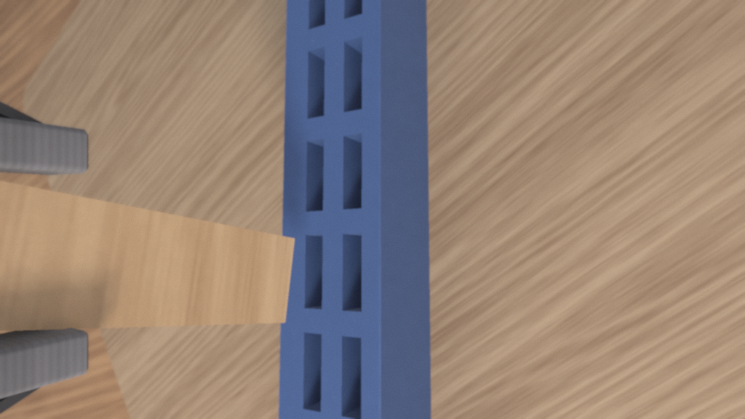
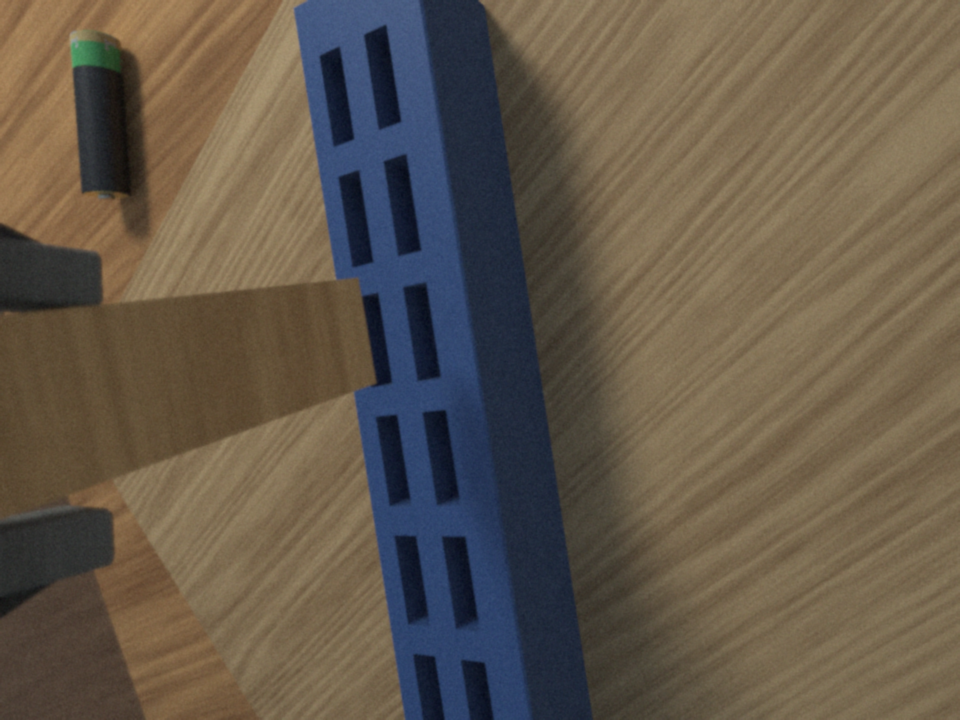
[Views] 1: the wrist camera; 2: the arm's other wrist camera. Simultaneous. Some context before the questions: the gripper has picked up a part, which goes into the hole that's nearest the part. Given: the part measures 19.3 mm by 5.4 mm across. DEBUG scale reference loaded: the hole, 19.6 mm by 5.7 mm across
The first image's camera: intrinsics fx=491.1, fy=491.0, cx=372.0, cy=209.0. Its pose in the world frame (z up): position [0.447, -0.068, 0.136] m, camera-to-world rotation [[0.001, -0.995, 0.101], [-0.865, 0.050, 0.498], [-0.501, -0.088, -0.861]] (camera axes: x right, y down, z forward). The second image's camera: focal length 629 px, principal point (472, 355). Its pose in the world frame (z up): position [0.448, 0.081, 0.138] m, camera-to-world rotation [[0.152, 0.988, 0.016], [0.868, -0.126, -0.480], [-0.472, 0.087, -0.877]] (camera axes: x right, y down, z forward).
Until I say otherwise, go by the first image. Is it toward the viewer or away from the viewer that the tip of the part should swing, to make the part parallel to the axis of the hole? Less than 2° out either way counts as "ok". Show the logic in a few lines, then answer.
Tip at (281, 279)
50 mm back along its center line: (56, 260)
If it were straight, that would be at (54, 291)
The difference has a component of 0.8 px away from the viewer
At about 3.74 px/mm, that's 0.8 / 3.74 = 0.2 mm
Its back end leans asin(0.2 / 50) = 0° that way
So: ok
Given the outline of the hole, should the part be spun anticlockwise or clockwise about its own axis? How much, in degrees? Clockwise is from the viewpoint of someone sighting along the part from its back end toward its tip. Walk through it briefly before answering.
Across its tip, its midline runs from (276, 321) to (286, 238)
Matched to the hole, that would run from (278, 321) to (284, 238)
So it's rolled about 3° clockwise
So: anticlockwise, 3°
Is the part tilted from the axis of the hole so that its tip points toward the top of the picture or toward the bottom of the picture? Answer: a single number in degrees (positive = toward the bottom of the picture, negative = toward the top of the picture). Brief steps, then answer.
Tip at (281, 279)
50 mm back along its center line: (56, 260)
If it were straight, that would be at (54, 291)
The difference has a component of 30.7 px toward the top of the picture
At about 6.89 px/mm, that's 30.7 / 6.89 = 4.5 mm
Its back end leans asin(4.5 / 50) = 5° that way, so its tip points toward the bottom of the picture
So: 5
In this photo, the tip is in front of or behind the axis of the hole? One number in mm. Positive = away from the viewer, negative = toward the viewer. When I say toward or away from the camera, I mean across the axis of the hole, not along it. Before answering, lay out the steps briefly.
The first image: tip at (281, 279), hole at (313, 271)
The second image: tip at (356, 332), hole at (421, 332)
Let g be the gap along the axis, d the offset away from the first image's camera, and s the offset downward in the first image
s ≈ 1.6 mm
In the first image it looks 7.4 mm out along the axis: 0.6 g + 0.8 d - 0.01 s = 7.4
In the second image it looks 11.8 mm out along the axis: 0.54 g - 0.83 d + 0.09 s = 11.8
Solving: g = 16.6 mm, d = -3.2 mm
So: -3.2
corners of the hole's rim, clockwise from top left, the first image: (305, 234), (322, 234), (322, 309), (304, 308)
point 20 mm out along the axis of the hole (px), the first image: (261, 273)
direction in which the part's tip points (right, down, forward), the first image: [0.51, 0.18, 0.84]
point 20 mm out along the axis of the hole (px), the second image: (359, 338)
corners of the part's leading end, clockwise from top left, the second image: (335, 281), (359, 277), (377, 383), (353, 384)
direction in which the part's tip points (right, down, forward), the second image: [0.45, -0.17, 0.88]
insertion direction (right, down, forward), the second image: [0.47, -0.09, 0.88]
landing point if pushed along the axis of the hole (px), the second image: (407, 327)
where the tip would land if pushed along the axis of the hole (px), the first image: (323, 277)
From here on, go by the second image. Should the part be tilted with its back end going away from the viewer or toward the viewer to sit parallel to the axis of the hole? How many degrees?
away, 1°
